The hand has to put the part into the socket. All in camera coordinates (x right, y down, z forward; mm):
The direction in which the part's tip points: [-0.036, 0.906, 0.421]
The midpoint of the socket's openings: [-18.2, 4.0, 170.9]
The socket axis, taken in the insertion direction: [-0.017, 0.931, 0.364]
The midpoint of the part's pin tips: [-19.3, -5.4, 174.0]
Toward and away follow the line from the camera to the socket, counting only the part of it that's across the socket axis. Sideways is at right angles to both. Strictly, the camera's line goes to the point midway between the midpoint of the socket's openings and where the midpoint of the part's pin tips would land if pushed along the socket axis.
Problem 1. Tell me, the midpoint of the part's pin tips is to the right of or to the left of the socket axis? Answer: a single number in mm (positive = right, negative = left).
-0.6
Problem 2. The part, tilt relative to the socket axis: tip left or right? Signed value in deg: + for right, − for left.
-1
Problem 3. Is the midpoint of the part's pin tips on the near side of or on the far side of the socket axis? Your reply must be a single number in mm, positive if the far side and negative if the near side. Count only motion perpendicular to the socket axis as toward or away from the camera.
6.3
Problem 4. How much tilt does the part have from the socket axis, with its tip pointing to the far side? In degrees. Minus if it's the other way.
4
